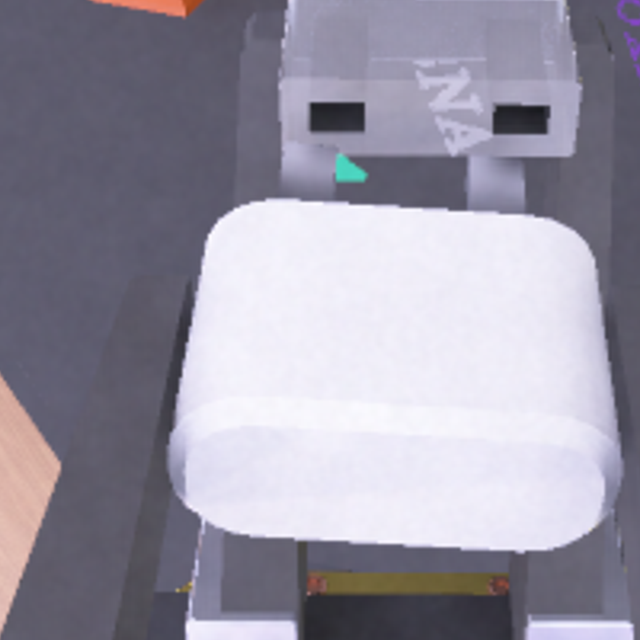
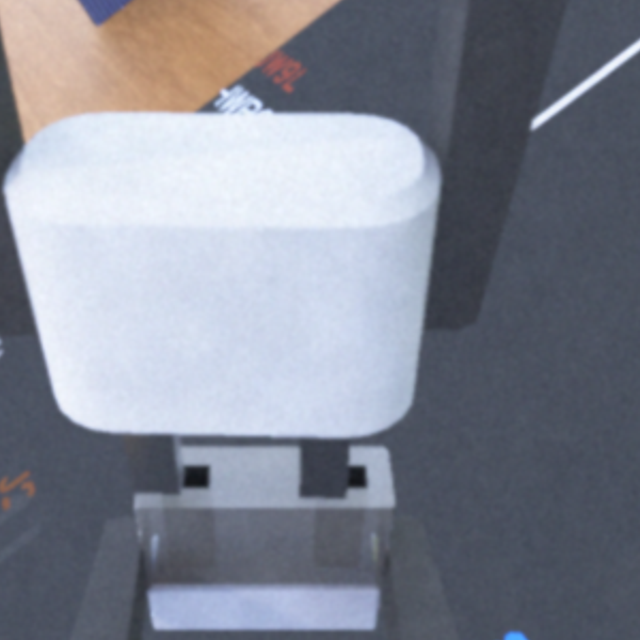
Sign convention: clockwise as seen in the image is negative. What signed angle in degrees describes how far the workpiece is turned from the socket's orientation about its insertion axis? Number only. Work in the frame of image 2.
-3
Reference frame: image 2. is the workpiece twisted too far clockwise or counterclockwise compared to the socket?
clockwise
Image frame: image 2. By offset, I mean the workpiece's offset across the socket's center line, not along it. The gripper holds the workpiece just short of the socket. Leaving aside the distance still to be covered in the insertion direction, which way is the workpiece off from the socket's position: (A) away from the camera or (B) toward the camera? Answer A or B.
B
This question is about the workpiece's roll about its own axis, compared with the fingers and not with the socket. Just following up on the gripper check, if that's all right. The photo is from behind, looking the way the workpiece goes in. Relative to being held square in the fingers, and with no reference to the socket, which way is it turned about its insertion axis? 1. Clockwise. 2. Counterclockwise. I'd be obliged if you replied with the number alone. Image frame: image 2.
1
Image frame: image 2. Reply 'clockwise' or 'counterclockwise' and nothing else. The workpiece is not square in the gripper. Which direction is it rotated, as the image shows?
clockwise
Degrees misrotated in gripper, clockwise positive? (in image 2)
+3°
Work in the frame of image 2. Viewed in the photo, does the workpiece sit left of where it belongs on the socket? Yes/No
Yes
